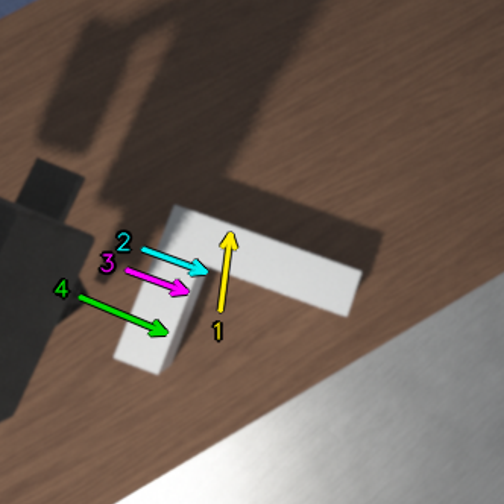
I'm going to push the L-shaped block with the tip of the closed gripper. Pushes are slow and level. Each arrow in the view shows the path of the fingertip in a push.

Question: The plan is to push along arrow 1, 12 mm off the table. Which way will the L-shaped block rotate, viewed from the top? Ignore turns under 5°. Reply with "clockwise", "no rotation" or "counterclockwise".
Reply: no rotation
